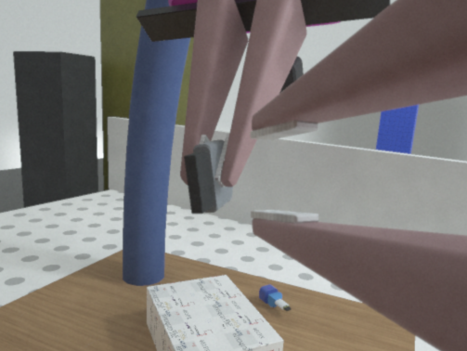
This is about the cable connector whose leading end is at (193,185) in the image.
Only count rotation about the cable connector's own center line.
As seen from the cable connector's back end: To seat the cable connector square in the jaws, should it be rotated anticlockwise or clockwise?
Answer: Anticlockwise
